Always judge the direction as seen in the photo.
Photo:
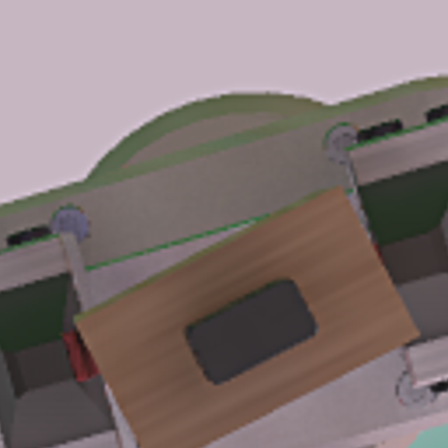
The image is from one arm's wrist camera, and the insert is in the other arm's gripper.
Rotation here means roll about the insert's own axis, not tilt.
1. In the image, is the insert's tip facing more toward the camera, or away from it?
Toward

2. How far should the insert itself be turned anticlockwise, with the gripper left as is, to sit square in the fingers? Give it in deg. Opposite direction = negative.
-11
